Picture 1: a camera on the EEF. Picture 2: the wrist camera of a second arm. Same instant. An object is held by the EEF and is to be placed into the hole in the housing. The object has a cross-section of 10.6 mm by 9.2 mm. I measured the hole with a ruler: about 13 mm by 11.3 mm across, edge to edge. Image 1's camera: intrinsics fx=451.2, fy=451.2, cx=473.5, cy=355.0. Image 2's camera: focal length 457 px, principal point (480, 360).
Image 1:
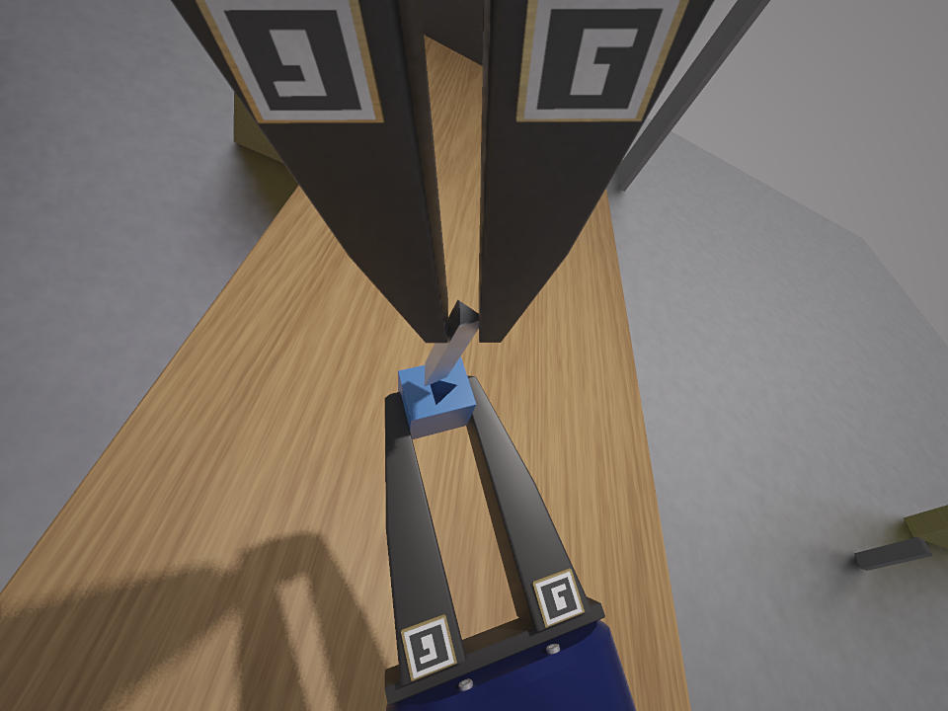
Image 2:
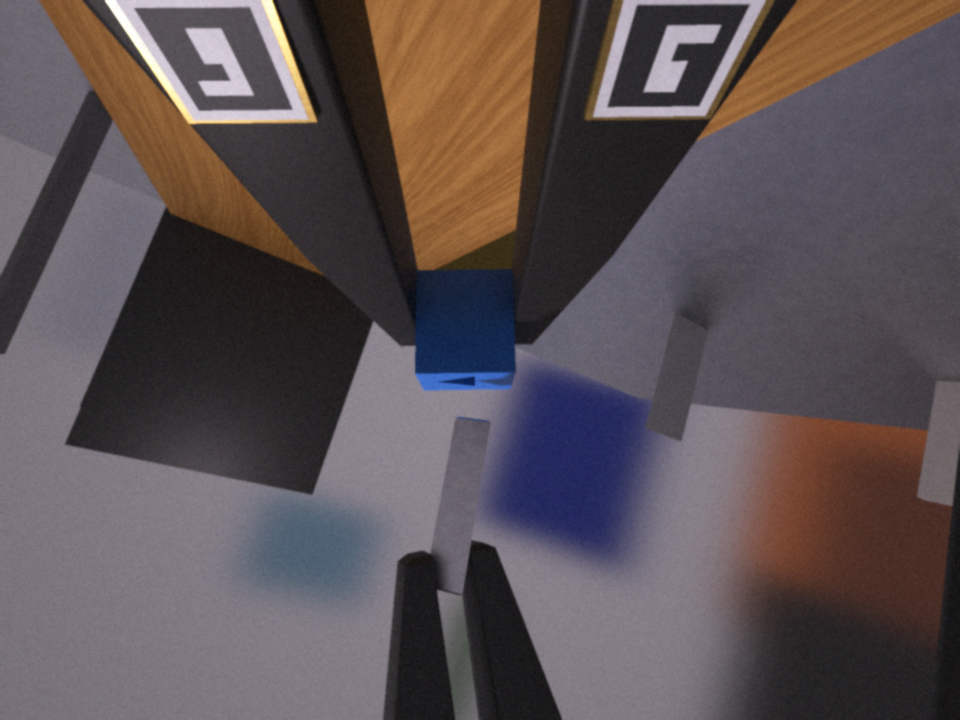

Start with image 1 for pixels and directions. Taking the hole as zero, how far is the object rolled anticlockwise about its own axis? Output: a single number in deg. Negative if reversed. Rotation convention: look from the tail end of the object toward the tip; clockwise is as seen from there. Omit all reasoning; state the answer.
-17
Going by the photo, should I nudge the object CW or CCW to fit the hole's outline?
Nudge it 17° CCW.
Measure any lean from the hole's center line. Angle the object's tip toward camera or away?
away
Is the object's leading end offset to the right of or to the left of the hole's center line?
left
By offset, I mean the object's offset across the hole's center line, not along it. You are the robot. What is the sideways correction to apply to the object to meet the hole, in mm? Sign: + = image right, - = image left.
+4 mm
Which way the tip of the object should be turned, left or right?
It should be turned to the right.
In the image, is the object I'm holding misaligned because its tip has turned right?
No
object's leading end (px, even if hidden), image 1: (431, 375)
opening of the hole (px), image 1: (440, 389)
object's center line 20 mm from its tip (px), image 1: (445, 352)
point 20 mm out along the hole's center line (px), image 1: (444, 370)
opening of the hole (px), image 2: (462, 381)
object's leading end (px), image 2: (475, 420)
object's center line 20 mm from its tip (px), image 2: (463, 489)
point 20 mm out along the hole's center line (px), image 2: (462, 450)
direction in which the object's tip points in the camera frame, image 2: [0.17, -0.95, 0.27]
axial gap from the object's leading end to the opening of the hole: 11 mm
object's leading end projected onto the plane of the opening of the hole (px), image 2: (475, 383)
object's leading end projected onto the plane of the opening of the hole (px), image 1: (430, 386)
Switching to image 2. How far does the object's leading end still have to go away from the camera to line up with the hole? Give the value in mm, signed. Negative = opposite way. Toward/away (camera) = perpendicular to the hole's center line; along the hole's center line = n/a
-2
